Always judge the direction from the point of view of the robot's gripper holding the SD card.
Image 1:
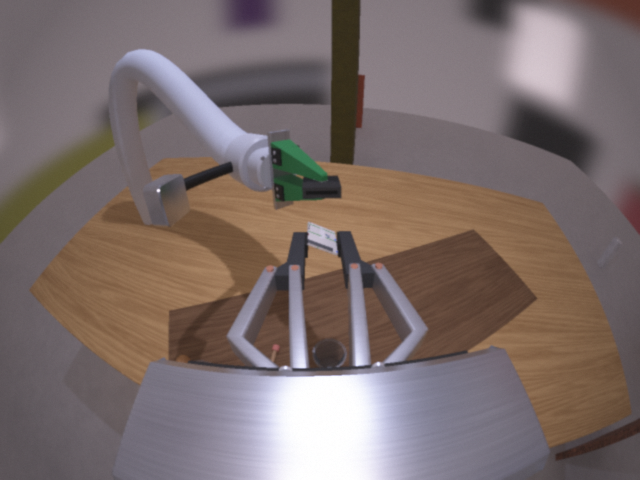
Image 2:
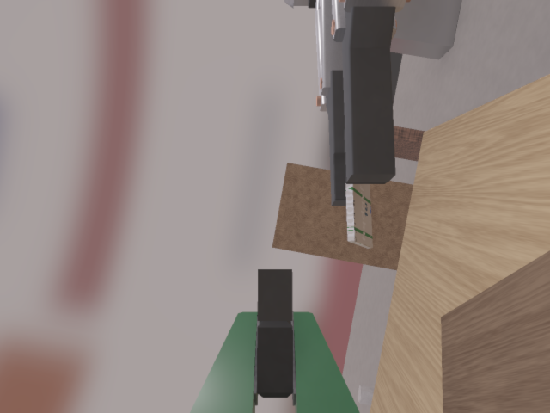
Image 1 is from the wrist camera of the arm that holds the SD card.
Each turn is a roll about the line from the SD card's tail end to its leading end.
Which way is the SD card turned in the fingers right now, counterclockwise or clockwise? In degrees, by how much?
25° clockwise
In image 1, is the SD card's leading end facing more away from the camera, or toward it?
away
